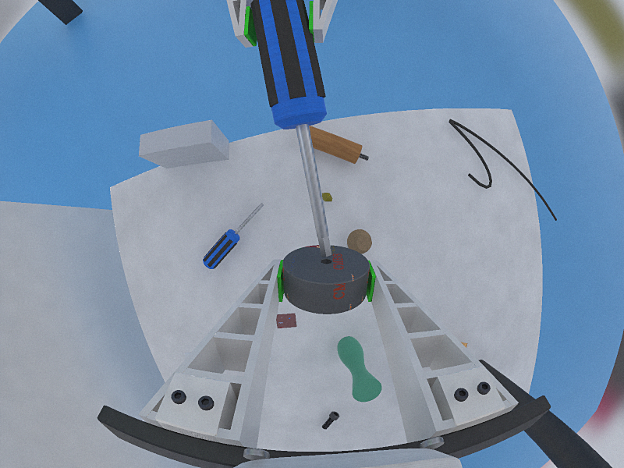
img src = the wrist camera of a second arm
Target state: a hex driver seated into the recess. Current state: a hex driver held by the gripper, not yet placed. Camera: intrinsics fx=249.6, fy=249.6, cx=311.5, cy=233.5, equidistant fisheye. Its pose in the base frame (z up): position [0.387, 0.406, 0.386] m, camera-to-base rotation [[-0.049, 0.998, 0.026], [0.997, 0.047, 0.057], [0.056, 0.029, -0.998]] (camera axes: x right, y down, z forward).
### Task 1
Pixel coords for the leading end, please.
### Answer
(326, 255)
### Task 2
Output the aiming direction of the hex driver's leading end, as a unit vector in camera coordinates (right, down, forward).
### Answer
[0.18, 0.93, 0.32]
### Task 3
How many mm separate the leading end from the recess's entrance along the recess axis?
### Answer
3.0 mm
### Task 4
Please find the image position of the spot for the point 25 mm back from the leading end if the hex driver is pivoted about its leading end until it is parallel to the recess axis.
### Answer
(328, 204)
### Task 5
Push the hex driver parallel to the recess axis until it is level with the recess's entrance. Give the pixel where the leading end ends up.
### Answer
(326, 260)
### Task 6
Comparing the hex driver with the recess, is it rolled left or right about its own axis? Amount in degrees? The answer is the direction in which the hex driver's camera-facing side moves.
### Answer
Hard to tell from this view: probably between 22° left and 18° right. A closer look or another angle would help.
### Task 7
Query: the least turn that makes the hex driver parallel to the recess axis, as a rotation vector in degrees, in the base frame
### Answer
[-4, 1, -11]
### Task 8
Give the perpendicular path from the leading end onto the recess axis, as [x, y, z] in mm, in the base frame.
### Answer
[0.2, 0.0, 0.5]
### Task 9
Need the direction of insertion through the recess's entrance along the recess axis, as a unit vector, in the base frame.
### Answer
[0.95, 0.05, -0.31]
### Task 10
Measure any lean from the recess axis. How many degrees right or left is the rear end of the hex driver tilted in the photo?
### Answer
11° left.
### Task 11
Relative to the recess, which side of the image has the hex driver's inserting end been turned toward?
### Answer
Right
